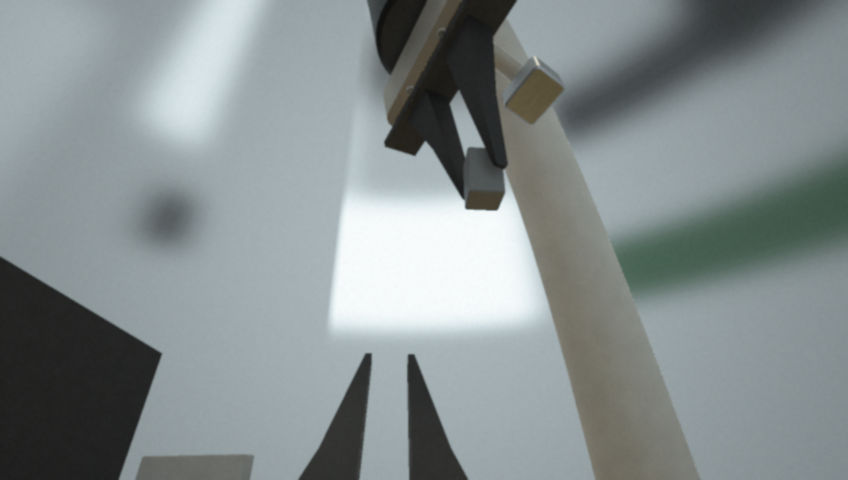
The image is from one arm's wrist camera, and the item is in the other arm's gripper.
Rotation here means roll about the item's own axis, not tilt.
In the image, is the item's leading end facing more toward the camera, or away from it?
Toward
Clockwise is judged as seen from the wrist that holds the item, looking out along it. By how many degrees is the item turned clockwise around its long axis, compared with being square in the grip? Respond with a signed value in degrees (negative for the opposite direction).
+27
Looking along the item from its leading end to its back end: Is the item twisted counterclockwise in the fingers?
Yes
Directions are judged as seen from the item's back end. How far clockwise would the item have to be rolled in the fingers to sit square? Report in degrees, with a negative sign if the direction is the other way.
-27
